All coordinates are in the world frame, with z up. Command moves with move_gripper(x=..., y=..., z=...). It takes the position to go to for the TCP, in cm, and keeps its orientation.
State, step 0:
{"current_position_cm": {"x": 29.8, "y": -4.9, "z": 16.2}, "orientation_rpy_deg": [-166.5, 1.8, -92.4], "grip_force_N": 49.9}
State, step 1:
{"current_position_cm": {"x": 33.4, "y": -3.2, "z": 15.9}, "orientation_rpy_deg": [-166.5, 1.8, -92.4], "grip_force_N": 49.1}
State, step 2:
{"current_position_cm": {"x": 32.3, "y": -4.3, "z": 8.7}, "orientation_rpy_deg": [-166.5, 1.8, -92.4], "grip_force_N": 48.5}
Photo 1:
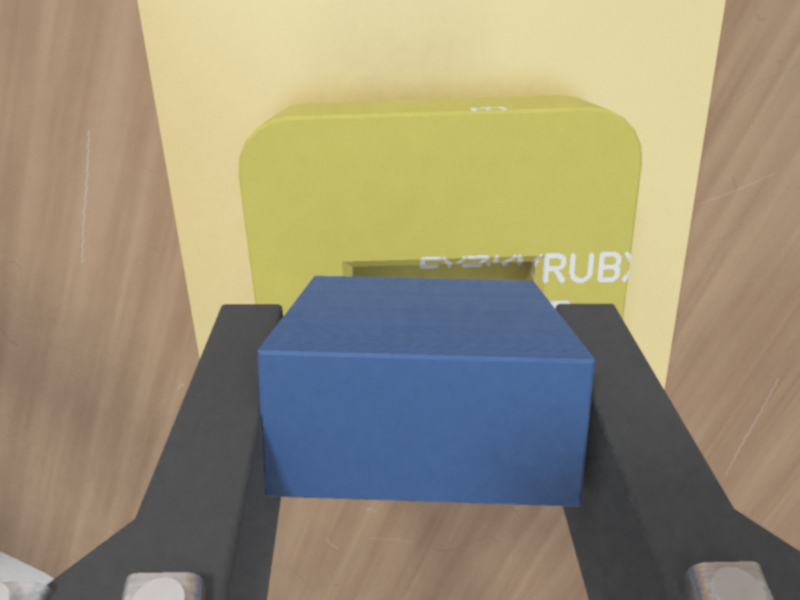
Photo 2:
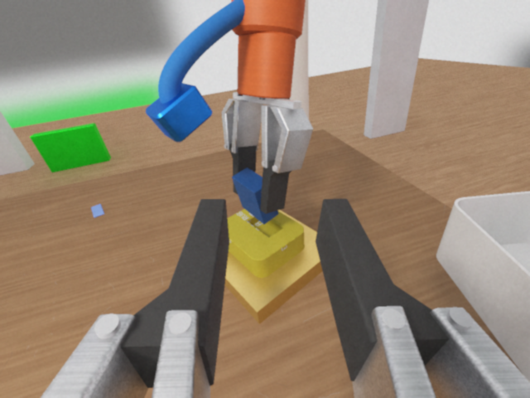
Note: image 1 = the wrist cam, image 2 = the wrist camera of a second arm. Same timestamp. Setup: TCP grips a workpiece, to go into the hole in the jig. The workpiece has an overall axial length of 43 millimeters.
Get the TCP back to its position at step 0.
move_gripper(x=29.8, y=-4.9, z=16.2)
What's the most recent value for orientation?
[-166.5, 1.8, -92.4]
